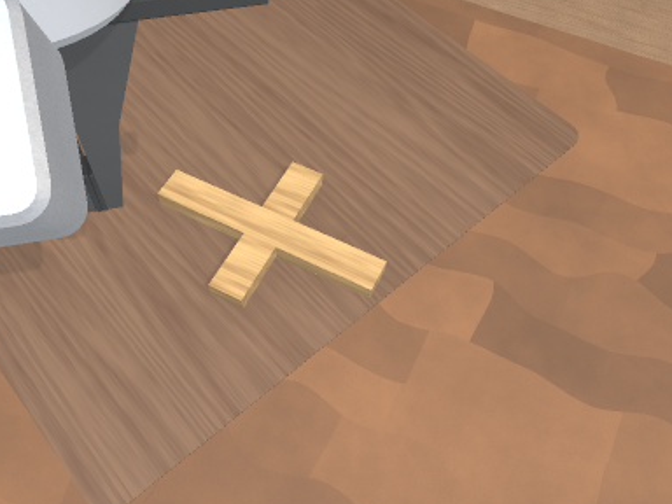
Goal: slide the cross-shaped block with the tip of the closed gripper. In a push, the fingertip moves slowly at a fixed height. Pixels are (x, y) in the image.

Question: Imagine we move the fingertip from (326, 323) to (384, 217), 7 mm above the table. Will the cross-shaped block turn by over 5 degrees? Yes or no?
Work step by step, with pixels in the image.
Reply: In the image, it goes mostly up.
The center of mass is at (269, 231).
The push's line passes right of the center of mass.
Pushing up, right of the center of mass, turns it counterclockwise.
Answer: Yes
